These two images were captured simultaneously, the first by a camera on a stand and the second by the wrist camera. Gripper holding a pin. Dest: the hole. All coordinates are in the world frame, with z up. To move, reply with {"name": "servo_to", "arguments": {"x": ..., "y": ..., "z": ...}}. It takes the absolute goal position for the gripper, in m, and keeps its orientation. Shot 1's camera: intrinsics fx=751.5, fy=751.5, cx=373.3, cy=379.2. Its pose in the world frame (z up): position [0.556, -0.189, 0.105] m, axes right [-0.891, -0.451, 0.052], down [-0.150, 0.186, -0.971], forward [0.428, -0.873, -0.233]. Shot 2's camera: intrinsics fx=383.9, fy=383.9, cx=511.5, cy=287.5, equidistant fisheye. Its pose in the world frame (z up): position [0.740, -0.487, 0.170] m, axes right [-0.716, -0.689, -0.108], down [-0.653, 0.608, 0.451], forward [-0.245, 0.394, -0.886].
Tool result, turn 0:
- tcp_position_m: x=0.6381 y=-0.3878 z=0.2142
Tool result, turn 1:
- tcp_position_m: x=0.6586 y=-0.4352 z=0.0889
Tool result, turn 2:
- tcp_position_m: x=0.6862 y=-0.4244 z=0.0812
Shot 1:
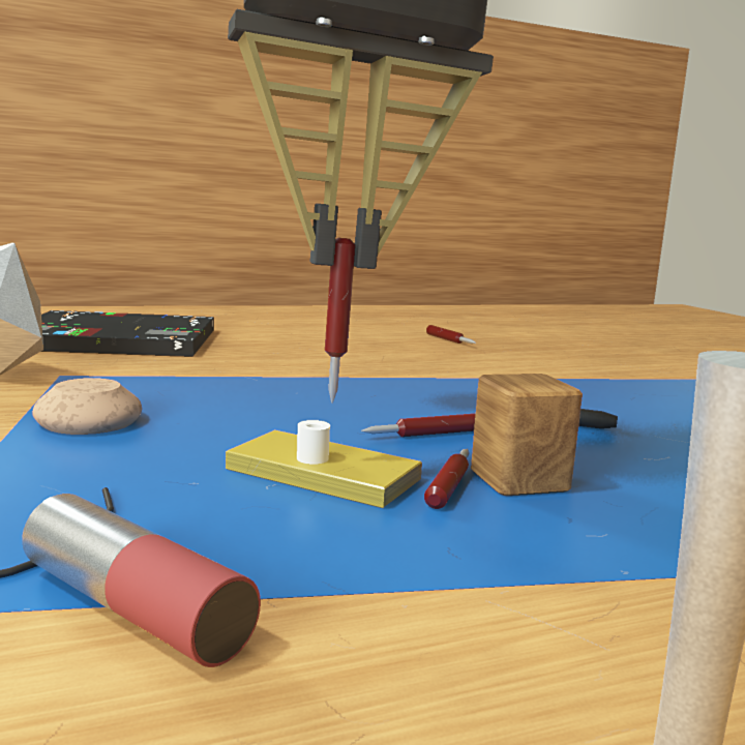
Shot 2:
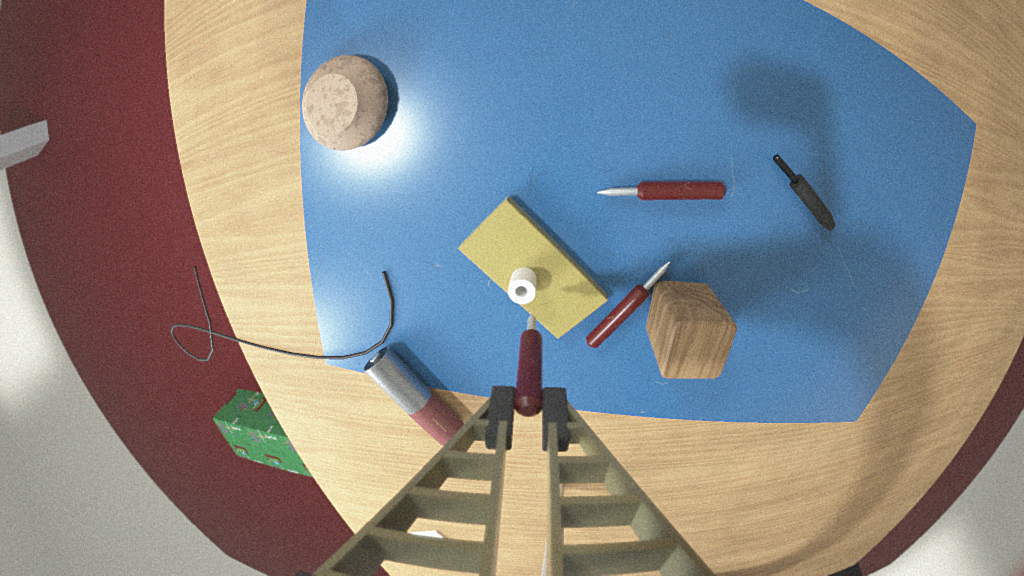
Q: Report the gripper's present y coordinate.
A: -0.4244
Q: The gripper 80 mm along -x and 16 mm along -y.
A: {"name": "servo_to", "arguments": {"x": 0.6062, "y": -0.4404, "z": 0.0812}}
